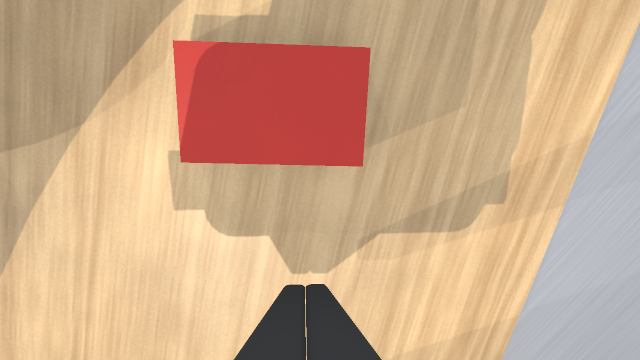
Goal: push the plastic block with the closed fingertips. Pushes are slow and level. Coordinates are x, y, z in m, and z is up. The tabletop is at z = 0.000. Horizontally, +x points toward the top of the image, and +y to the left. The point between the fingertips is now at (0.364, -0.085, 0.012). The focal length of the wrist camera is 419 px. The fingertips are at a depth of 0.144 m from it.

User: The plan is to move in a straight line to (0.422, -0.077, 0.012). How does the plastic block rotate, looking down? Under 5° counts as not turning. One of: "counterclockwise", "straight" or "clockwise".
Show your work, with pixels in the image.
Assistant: The push goes from (305, 293) to (278, 126).
In the image, it goes mostly up.
The center of mass is at (274, 103).
The push's line passes through the center of mass.
Pushing up, through the center of mass, slides it with almost no turn.
Answer: straight
